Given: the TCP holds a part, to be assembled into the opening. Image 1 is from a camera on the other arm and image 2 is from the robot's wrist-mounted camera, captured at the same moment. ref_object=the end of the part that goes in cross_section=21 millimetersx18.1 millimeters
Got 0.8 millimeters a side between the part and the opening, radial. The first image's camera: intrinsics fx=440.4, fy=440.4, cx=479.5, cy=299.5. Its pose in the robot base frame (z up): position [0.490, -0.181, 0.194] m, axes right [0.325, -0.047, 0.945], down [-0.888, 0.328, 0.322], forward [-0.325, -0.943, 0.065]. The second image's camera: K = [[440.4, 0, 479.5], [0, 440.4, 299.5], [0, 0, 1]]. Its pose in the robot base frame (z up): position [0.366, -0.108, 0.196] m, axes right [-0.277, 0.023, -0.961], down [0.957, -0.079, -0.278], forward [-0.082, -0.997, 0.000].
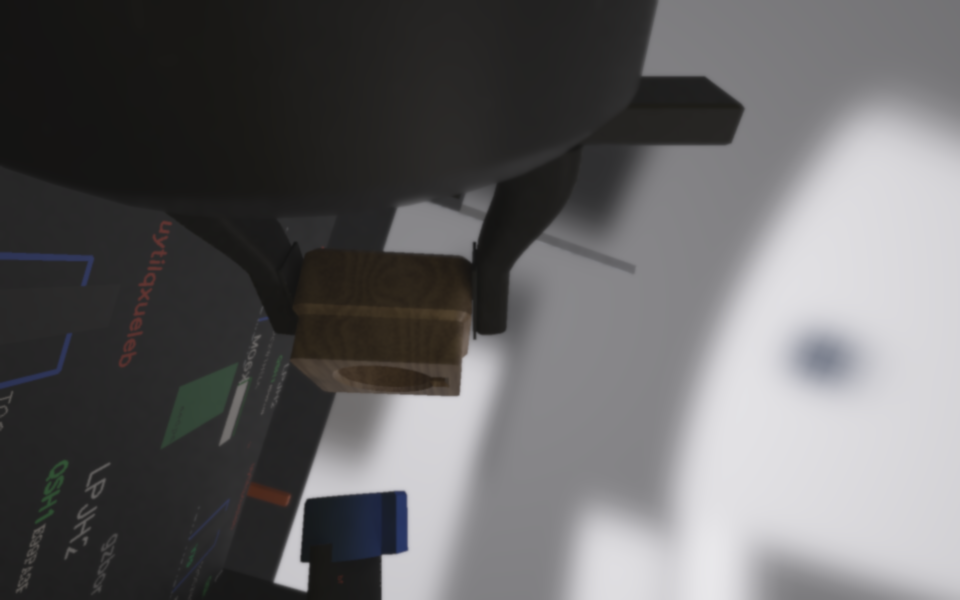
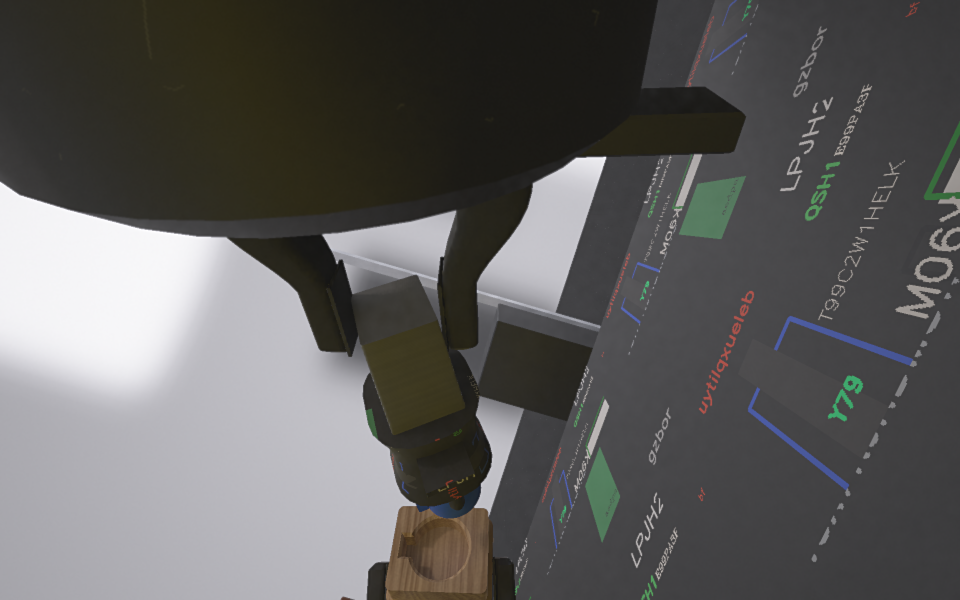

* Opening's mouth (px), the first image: (385, 380)
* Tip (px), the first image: (350, 495)
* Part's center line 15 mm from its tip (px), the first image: (347, 578)
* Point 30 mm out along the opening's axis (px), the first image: (366, 539)
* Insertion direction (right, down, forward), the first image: [0.02, -0.90, 0.43]
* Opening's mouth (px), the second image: (439, 546)
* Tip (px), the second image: (453, 491)
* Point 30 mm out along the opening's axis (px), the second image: (430, 505)
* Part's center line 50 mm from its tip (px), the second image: (419, 390)
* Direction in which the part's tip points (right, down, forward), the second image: [0.13, 0.77, 0.62]
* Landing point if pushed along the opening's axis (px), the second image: (457, 522)
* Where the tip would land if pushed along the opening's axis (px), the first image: (365, 388)
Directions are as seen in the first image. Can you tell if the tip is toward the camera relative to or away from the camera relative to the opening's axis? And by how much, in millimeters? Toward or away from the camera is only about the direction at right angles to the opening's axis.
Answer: Away, 9.0 mm
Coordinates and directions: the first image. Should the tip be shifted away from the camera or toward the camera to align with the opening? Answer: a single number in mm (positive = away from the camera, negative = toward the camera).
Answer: -9.0
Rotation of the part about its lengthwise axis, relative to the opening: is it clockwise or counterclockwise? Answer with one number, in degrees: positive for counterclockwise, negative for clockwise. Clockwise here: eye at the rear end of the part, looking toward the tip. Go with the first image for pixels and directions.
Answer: +22
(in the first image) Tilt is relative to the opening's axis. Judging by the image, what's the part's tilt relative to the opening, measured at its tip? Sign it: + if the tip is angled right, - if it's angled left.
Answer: -6°
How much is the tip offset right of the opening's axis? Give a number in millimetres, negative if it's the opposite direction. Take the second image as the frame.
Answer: +7.5
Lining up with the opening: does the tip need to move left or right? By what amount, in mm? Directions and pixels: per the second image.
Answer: Left, 7.5 mm
